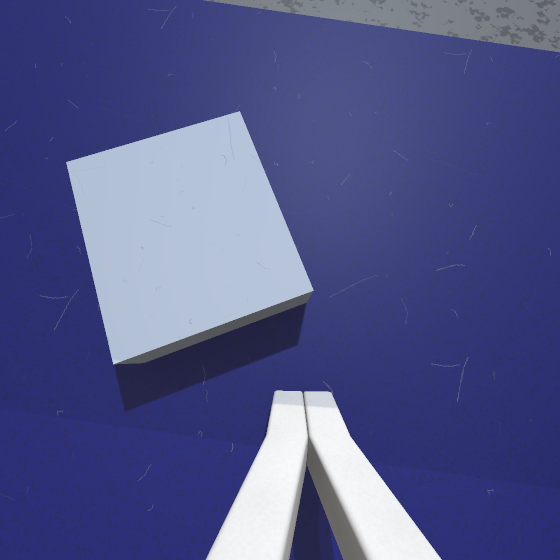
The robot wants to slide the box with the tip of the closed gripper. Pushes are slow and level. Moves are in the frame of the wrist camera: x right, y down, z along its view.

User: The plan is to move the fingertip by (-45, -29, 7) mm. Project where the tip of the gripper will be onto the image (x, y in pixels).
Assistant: (179, 318)

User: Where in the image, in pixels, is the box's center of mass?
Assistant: (192, 235)

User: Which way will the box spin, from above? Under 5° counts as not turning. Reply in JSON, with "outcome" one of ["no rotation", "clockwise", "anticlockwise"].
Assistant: {"outcome": "clockwise"}

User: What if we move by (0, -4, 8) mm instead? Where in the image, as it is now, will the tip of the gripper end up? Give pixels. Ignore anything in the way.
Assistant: (300, 387)
